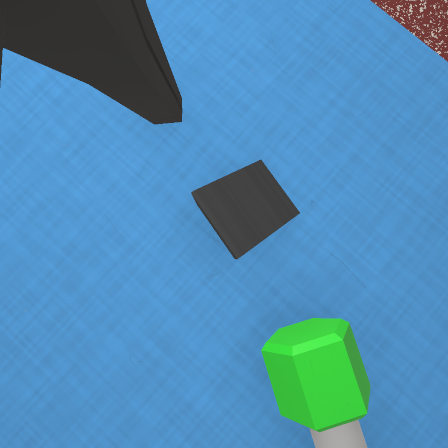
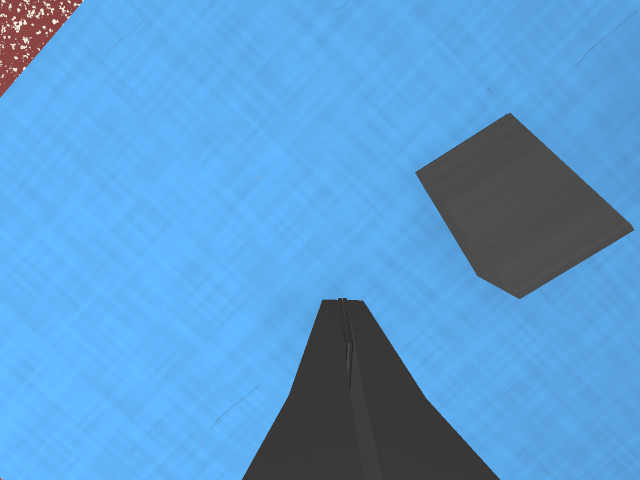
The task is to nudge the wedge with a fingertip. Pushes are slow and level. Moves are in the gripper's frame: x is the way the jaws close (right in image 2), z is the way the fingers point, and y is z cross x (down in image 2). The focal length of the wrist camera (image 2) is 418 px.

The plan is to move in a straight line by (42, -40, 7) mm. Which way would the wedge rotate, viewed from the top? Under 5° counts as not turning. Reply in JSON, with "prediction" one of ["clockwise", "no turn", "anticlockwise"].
{"prediction": "clockwise"}

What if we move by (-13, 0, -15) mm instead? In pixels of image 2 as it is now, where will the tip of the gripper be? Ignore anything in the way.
(304, 338)
